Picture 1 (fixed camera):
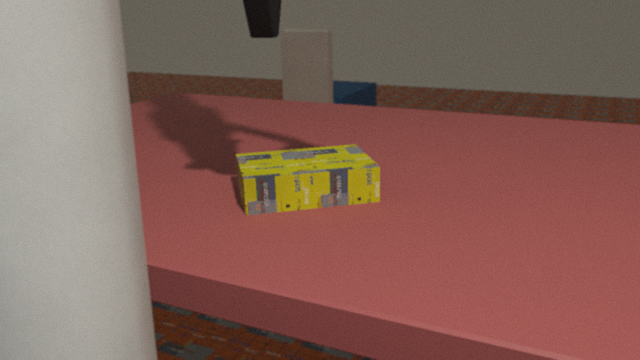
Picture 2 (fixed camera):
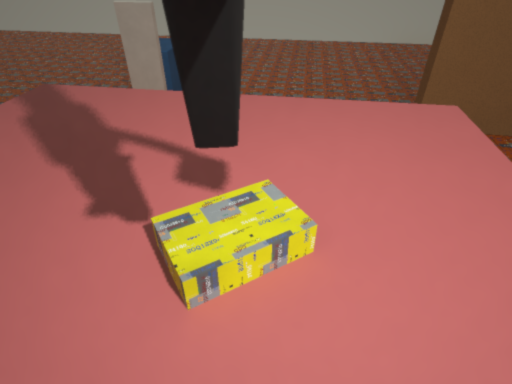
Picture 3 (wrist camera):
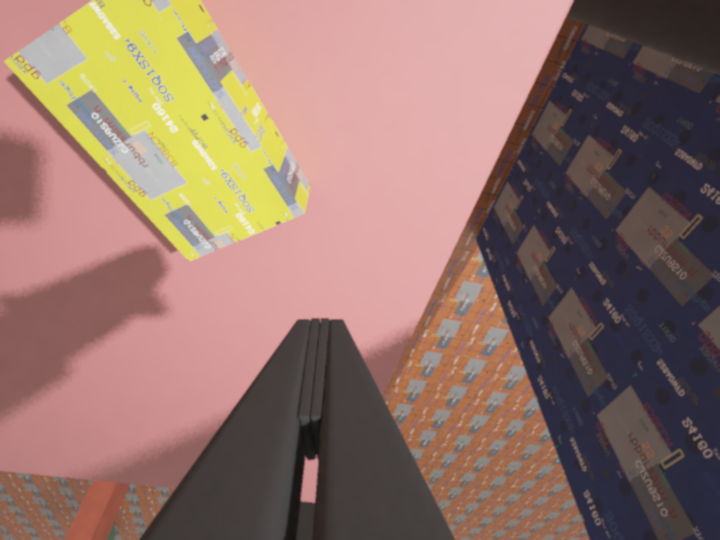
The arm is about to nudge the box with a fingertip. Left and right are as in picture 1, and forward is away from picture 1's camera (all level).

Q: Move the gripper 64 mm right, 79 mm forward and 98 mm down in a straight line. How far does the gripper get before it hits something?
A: All the way
